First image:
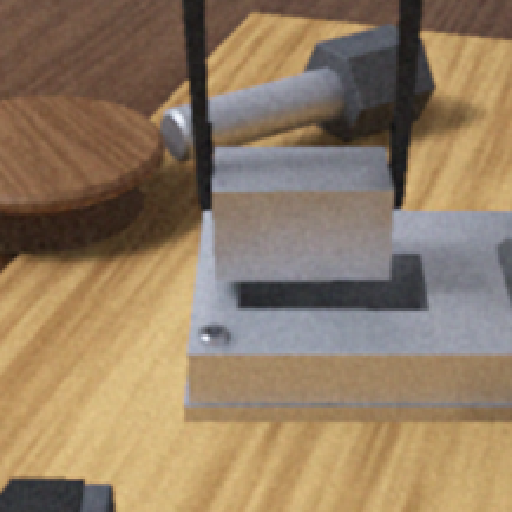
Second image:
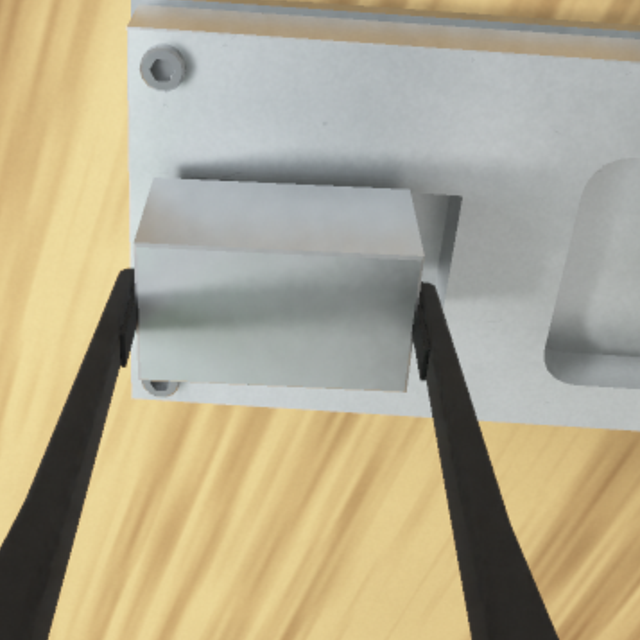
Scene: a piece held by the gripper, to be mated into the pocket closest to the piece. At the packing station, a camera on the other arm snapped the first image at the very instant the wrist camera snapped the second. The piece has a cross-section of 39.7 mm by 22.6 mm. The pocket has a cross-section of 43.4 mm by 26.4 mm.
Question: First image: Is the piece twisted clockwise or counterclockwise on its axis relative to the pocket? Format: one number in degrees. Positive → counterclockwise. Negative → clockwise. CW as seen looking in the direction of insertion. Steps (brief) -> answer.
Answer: Across its leading end, its midline runs from [218, 258] to [384, 257]
Matched to the pocket, that would run from [218, 257] to [384, 258]
So it's rolled about 1° counterclockwise
Answer: 1
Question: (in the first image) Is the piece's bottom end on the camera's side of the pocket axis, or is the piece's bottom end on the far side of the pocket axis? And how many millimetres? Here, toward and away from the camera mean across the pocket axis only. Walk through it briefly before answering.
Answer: The first image: leading end at [301, 258], pocket at [331, 280]
The second image: leading end at [278, 247], pocket at [320, 260]
Let g be the gap along the axis, d the offset away from the first image's camera, and s the offset to the right in the first image
s ≈ -7.1 mm
In the first image it looks 5.1 mm out along the axis: 0.87 g + 0.5 d + 0.01 s = 5.1
In the second image it looks -2.2 mm out along the axis: 0.46 g - 0.88 d + 0.12 s = -2.2
Solving: g = 3.9 mm, d = 3.6 mm
Answer: 3.6 mm to the far side
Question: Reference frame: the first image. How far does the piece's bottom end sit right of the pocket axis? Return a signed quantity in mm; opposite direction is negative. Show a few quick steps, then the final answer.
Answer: Leading end at [301, 258], pocket at [331, 280]
Gap along the axis ≈ 3.9 mm
Pushed straight in, it lands at [301, 272]
Its miss has a component of 30.5 px left
Scale that way ≈ 4.28 px/mm
Offset = 30.5 / 4.28 = 7.1 mm
Answer: -7.1
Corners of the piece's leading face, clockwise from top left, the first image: [219, 236], [380, 235], [387, 280], [217, 282]
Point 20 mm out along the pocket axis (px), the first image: [333, 203]
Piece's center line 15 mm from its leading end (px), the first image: [301, 199]
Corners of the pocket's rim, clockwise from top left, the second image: [191, 177], [462, 196], [438, 335], [188, 319]
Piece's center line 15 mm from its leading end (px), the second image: [276, 293]
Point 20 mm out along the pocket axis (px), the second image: [322, 322]
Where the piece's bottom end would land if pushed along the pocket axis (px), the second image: [279, 236]
